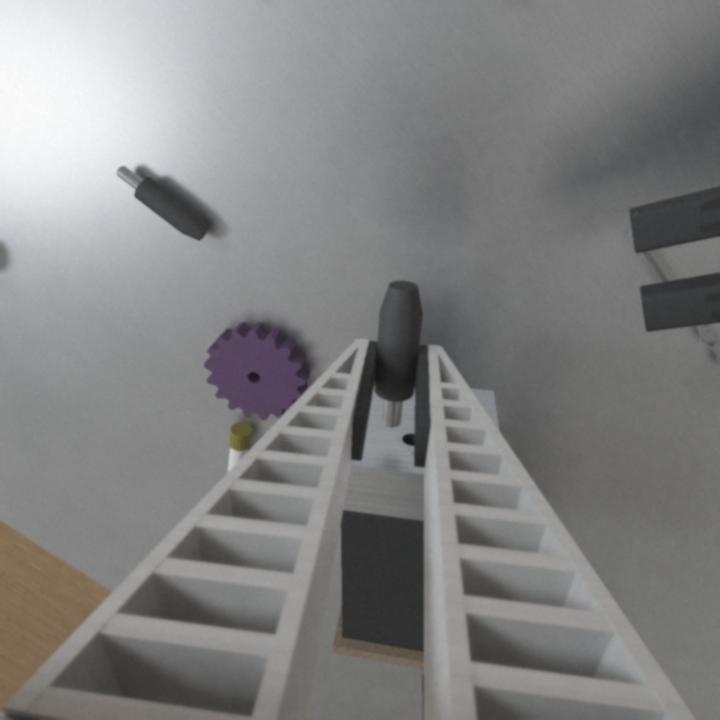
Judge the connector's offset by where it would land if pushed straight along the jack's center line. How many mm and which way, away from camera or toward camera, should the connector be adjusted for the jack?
2.9 mm away from the camera.

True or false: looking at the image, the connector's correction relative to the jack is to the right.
True

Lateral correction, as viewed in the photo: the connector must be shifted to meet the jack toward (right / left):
Right

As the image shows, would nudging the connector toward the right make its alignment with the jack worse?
No

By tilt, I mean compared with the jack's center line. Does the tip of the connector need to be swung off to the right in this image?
Yes.

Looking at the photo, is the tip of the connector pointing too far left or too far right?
It's pointing too far left.
